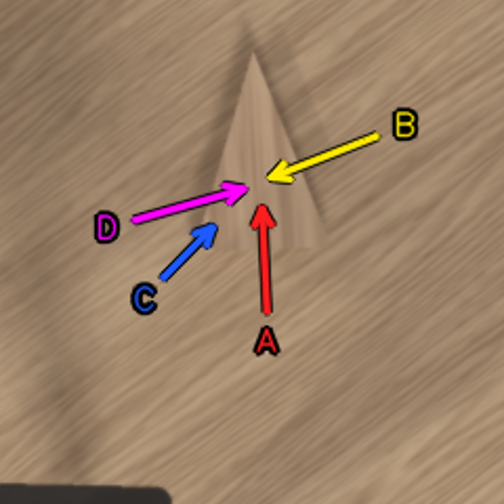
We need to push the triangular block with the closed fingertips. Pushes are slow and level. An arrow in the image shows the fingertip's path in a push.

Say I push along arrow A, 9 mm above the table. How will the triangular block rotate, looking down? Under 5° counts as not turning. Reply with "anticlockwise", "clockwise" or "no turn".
no turn
